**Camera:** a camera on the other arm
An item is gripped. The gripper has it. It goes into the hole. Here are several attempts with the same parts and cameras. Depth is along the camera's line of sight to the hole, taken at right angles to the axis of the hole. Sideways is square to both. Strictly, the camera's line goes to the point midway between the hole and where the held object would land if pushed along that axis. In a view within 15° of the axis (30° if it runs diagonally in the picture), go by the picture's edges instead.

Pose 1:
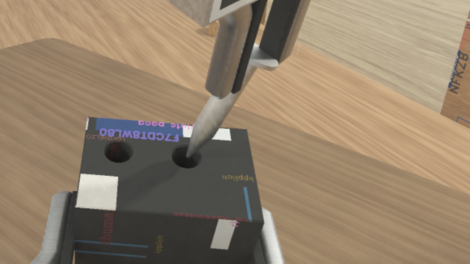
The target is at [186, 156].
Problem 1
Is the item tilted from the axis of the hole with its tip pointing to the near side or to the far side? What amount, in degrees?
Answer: near side, 17.2°

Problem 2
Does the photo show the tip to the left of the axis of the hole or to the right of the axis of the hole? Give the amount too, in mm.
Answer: 0 mm

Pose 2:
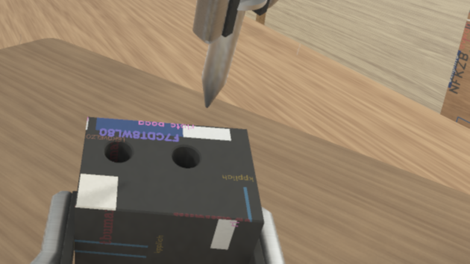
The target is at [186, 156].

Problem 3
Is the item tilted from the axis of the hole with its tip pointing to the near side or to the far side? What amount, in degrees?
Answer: near side, 1.7°

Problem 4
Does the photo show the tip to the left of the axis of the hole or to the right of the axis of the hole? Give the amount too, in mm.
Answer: right, 2 mm

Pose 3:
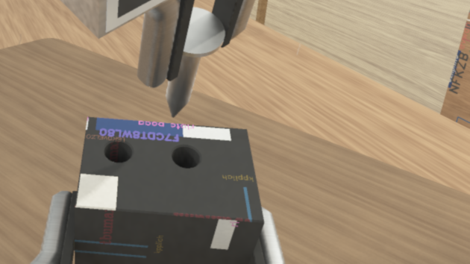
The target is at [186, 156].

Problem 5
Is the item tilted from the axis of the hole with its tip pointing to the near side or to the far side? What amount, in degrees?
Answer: far side, 12.4°

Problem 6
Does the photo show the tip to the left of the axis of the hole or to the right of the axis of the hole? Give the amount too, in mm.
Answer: left, 4 mm

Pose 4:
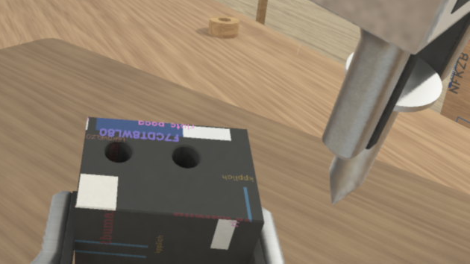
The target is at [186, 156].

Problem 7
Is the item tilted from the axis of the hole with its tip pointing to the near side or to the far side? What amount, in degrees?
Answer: far side, 4.0°

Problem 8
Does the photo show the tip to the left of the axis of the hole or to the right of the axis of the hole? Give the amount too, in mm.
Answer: right, 28 mm
